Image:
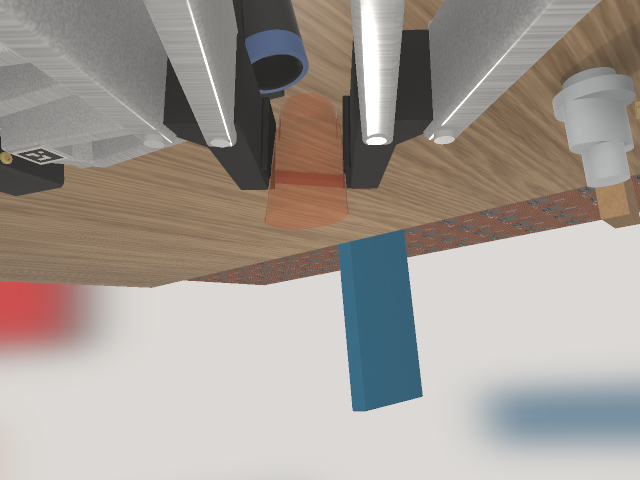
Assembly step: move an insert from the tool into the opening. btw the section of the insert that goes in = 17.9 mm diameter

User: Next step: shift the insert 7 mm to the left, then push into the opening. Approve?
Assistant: No. Tilt the insert's back end 13.1° to the right and 16.0° further from the camera, pivoting on its tip. Then make that move, and guide it straight in.
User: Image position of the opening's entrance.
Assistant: (273, 73)
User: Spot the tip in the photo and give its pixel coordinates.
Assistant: (308, 112)
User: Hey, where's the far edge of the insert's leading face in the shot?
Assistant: (310, 130)
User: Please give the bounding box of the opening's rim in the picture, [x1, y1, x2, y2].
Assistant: [245, 55, 301, 89]
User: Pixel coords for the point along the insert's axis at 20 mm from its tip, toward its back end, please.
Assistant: (307, 165)
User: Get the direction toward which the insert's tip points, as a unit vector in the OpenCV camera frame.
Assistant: [0.00, -0.89, 0.46]
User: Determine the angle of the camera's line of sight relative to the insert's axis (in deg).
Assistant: 48.5
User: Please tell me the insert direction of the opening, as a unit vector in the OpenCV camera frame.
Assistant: [-0.25, -0.94, 0.21]
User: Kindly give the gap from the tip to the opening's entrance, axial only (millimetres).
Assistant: 16
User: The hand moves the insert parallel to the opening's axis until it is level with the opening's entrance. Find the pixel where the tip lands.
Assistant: (295, 67)
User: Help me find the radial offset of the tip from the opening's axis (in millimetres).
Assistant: 7
